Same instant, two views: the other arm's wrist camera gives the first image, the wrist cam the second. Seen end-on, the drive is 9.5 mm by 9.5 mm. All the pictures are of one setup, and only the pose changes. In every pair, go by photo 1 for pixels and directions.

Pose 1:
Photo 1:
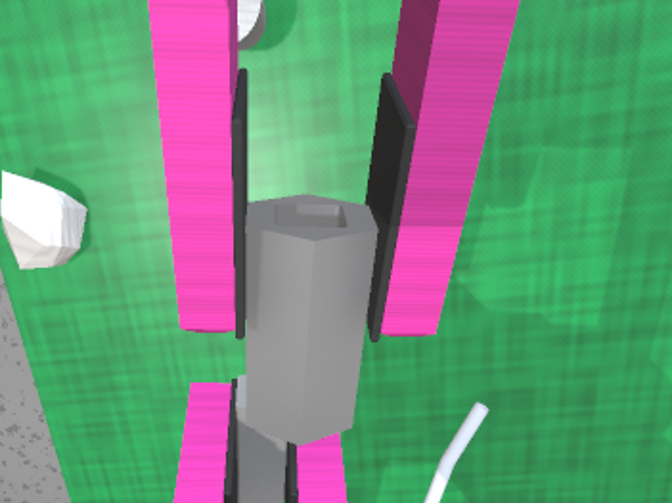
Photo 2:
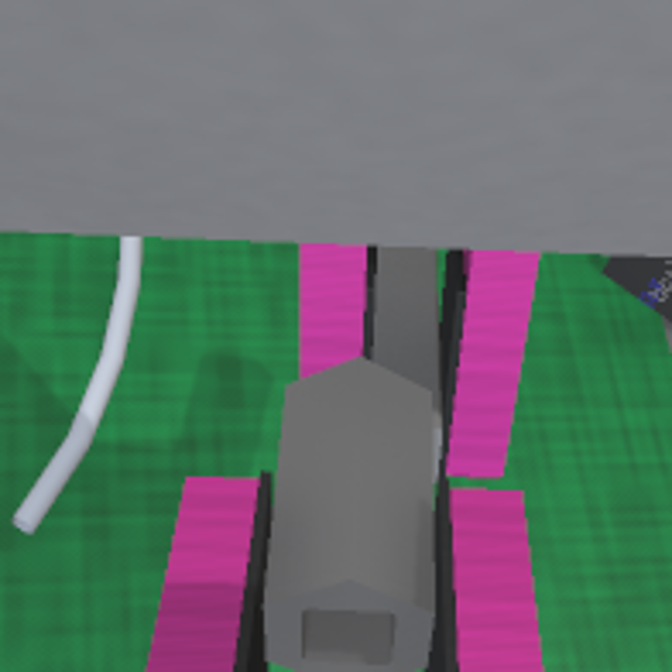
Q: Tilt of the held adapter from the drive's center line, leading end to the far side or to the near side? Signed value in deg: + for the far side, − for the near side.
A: -5
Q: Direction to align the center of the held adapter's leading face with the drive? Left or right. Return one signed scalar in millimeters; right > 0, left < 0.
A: -6
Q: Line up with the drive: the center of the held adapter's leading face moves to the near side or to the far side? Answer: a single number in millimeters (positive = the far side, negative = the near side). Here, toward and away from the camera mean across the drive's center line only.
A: 6

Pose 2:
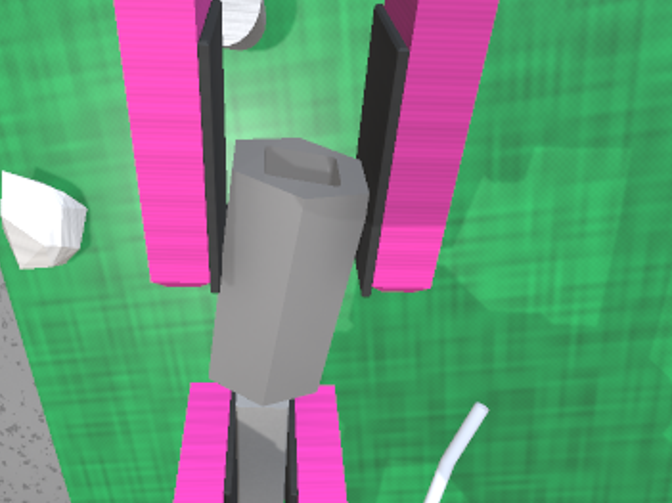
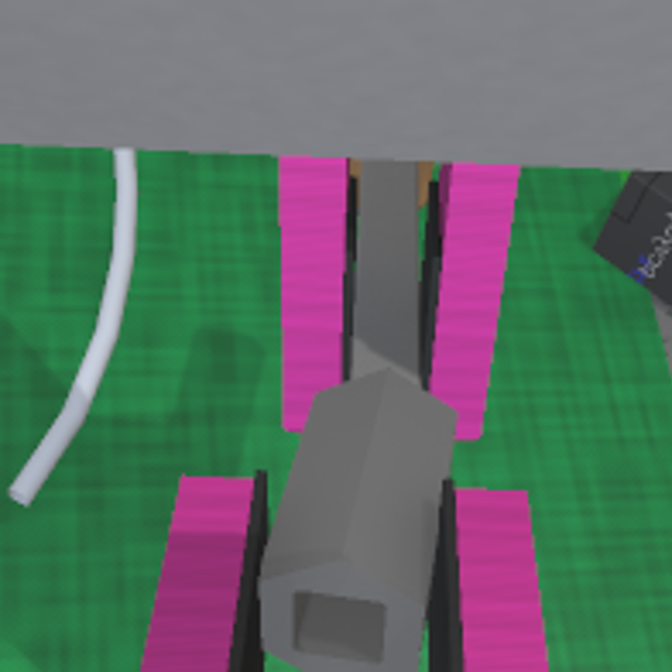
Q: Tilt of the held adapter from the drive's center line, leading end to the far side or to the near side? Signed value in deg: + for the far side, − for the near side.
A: 2
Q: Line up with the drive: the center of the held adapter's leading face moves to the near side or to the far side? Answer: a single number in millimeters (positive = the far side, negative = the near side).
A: 4

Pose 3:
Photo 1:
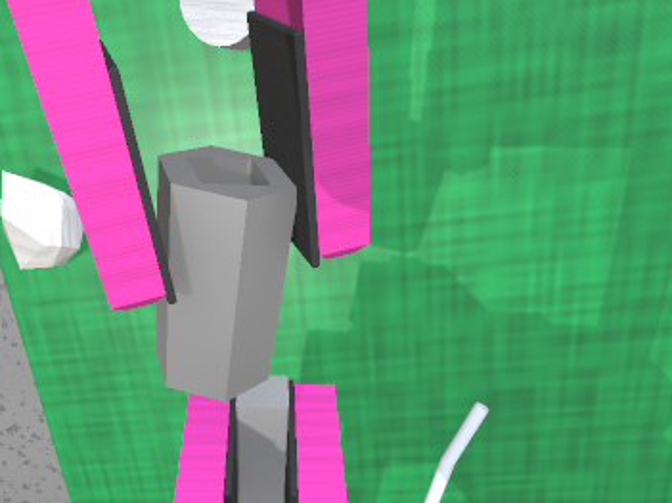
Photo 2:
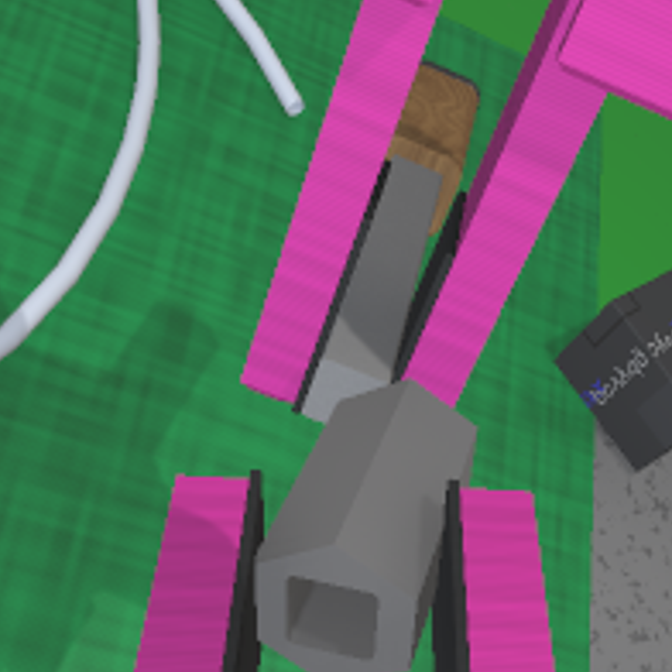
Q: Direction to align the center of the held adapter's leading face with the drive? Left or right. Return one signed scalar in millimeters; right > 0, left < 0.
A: 9
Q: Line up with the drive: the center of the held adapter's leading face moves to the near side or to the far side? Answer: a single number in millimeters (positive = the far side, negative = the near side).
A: 0

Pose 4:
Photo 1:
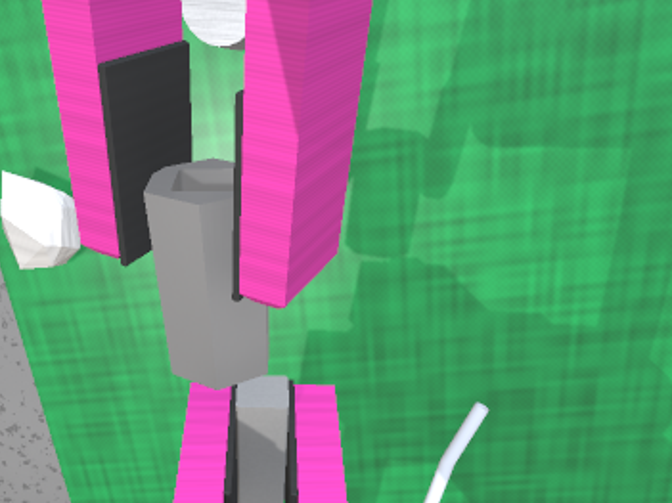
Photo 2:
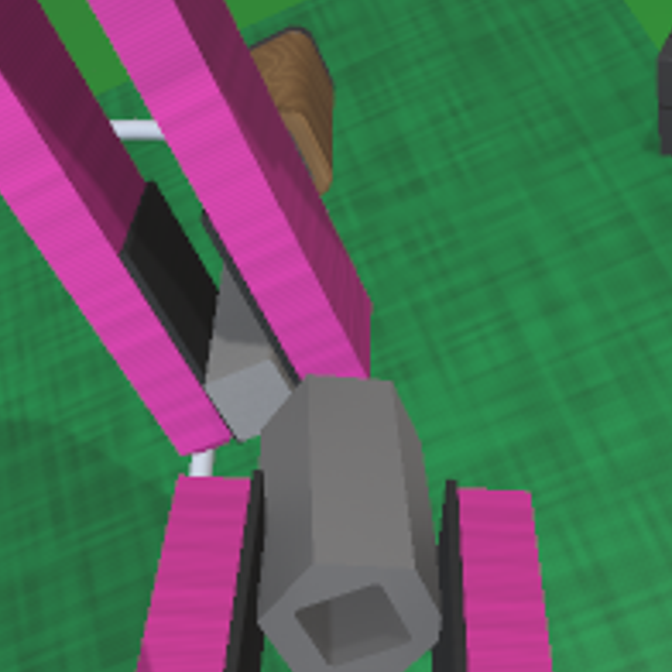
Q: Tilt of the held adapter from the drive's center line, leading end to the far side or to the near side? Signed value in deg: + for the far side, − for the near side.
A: -1
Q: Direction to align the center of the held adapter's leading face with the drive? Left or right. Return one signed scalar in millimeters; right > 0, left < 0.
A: 8
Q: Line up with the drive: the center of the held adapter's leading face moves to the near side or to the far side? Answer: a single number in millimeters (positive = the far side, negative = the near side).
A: -9
